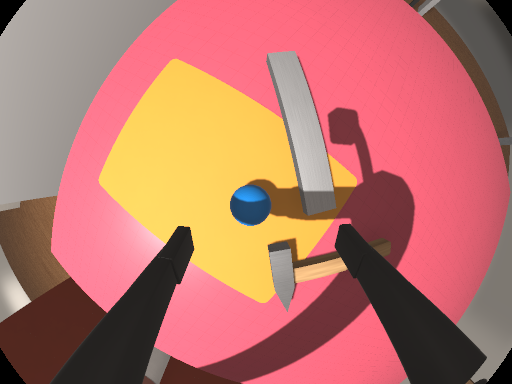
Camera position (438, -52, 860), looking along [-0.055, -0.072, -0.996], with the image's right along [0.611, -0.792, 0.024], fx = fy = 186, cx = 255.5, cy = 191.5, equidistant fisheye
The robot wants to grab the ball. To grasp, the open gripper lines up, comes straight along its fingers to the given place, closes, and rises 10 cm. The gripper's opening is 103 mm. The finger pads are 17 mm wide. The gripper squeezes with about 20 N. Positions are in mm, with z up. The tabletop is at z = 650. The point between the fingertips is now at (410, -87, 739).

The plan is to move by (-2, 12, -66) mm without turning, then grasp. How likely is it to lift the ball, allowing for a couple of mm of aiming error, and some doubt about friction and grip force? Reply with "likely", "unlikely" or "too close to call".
likely

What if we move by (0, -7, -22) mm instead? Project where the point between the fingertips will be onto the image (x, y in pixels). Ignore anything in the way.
(271, 235)

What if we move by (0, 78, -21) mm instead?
(185, 170)
